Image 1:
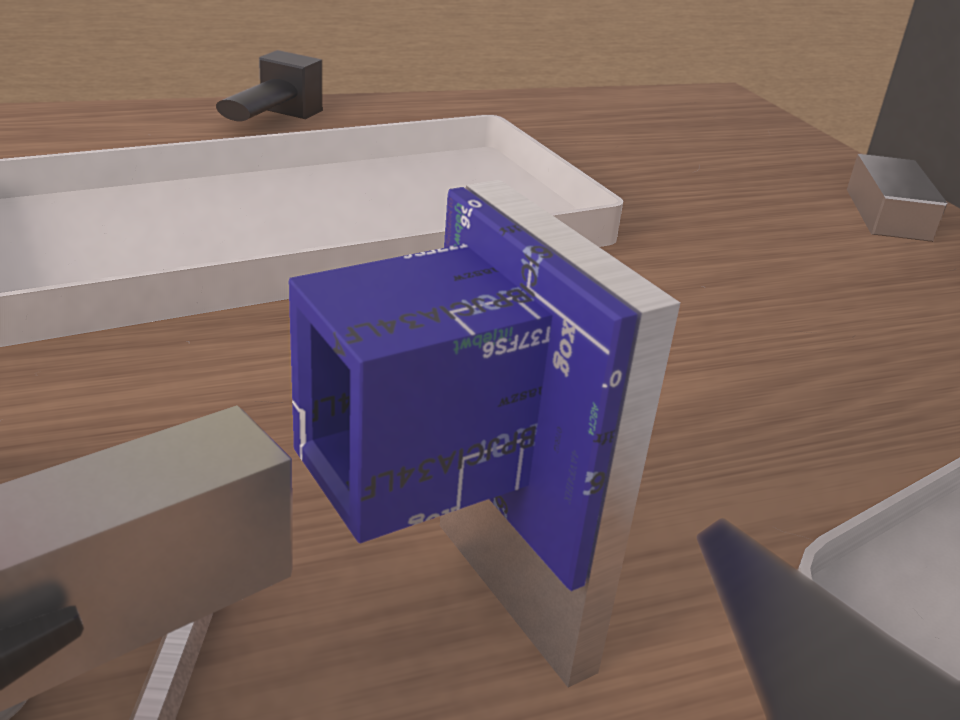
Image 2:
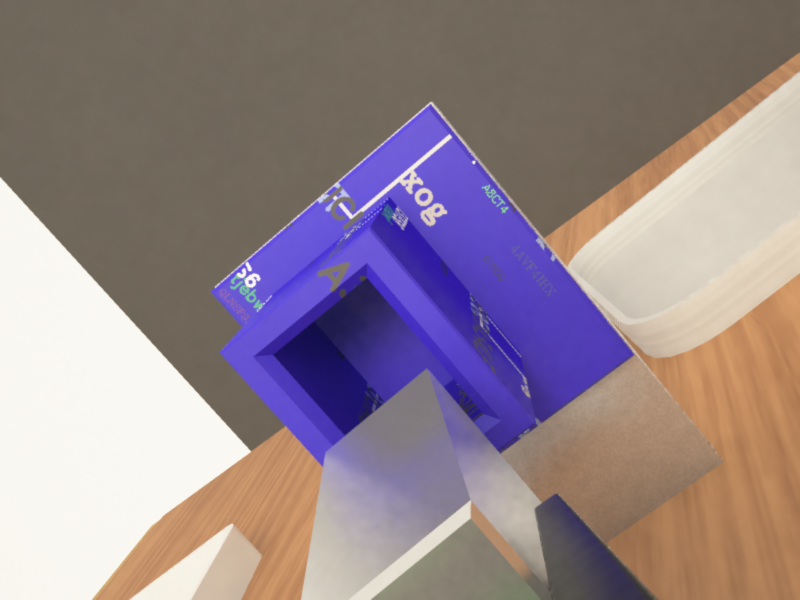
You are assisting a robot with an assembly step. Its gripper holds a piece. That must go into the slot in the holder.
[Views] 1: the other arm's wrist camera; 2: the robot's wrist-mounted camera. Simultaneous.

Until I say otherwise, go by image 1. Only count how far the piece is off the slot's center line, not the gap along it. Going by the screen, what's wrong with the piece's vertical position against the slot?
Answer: It's low
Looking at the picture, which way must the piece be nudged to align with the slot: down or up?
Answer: Up
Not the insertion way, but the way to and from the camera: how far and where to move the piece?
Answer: 8.2 mm closer to the camera
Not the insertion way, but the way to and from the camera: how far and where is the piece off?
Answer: 8.2 mm too far from the camera
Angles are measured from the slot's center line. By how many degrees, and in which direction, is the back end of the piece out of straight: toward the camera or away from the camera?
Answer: 8°, toward the camera
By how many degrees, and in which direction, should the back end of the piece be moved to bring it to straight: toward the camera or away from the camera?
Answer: 8°, away from the camera
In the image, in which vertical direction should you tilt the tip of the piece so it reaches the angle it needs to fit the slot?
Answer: Down
